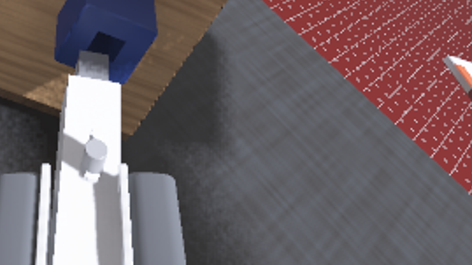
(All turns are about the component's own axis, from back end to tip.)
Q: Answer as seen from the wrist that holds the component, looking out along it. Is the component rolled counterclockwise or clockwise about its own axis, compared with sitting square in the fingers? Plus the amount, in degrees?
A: 10.7 degrees clockwise
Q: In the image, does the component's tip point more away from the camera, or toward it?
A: away
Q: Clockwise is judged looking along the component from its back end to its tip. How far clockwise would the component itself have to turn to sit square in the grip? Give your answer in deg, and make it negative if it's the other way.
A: -10.7
